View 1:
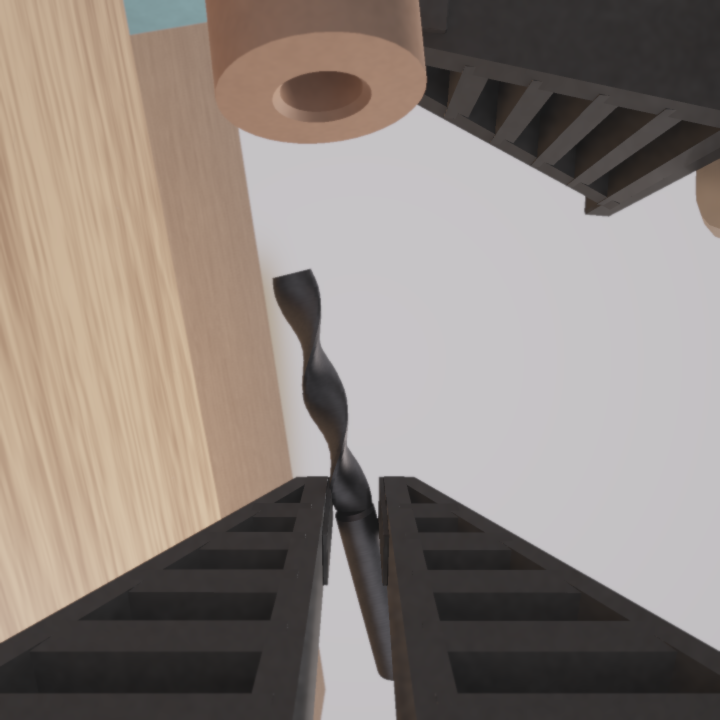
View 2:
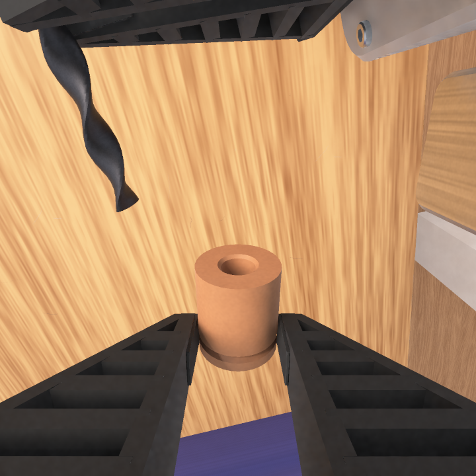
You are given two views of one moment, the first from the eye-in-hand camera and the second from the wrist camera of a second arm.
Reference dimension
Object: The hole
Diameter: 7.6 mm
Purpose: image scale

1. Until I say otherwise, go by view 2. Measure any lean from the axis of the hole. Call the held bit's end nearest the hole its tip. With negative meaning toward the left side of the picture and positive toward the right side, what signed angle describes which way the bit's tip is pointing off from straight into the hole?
+12°

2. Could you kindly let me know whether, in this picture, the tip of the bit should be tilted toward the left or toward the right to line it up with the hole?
The tip should be tilted toward the left.

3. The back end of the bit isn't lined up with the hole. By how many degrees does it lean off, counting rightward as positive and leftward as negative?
-12°

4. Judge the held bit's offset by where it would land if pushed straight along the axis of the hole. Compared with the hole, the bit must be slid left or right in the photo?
Right

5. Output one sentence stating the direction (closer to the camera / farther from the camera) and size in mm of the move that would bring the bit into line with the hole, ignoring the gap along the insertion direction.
Move it 10.9 mm closer to the camera.

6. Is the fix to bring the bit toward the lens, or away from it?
Toward the lens, 10.9 mm.

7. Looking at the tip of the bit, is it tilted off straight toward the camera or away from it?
Away
